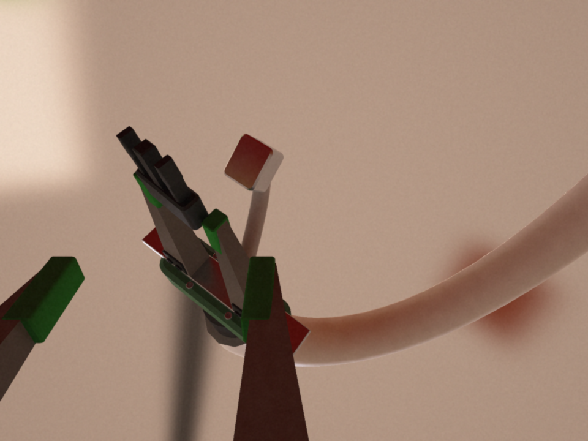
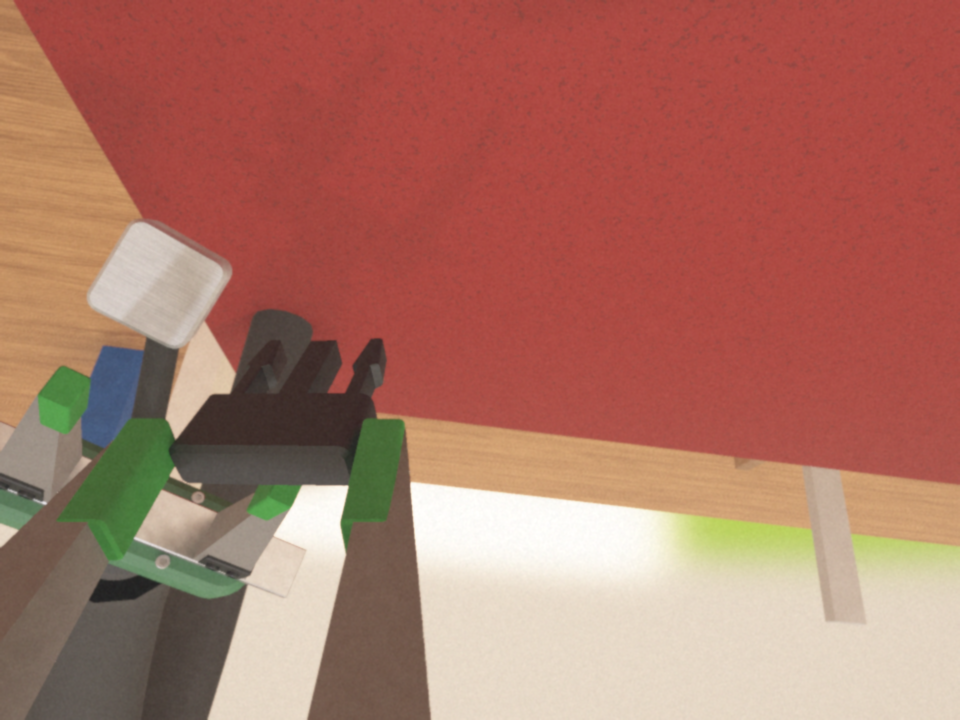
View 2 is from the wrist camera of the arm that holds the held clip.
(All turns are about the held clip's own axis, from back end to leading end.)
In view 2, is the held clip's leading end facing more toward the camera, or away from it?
away
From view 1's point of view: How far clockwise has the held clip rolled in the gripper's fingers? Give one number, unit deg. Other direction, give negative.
4.8
